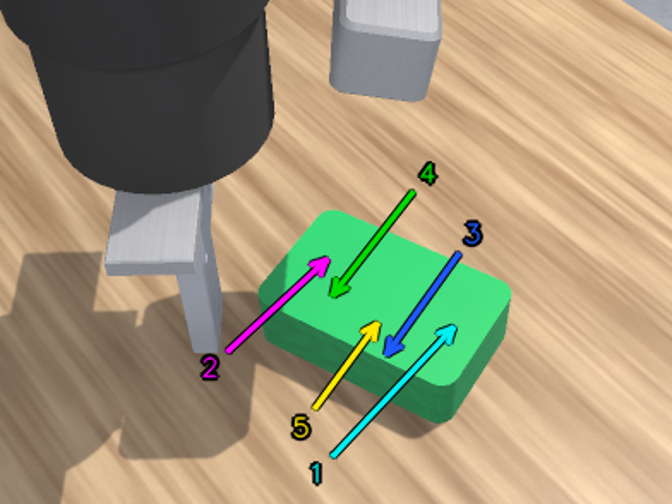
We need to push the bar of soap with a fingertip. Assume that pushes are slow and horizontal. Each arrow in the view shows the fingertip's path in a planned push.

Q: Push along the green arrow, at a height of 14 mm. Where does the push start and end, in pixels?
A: From (412, 192) to (333, 294)

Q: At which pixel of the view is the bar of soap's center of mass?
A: (383, 312)

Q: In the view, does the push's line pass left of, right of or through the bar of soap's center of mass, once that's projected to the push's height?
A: Left of it

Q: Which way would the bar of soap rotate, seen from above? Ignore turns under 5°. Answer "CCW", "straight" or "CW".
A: CCW
